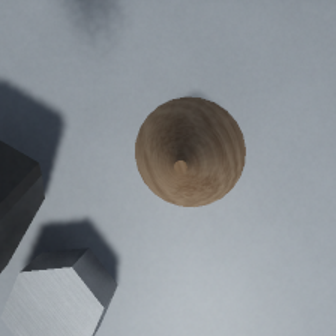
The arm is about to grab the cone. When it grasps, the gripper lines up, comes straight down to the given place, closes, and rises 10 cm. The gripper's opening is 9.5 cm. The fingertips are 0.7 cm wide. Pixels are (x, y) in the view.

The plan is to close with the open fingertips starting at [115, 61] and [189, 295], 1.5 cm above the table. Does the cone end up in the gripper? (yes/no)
no
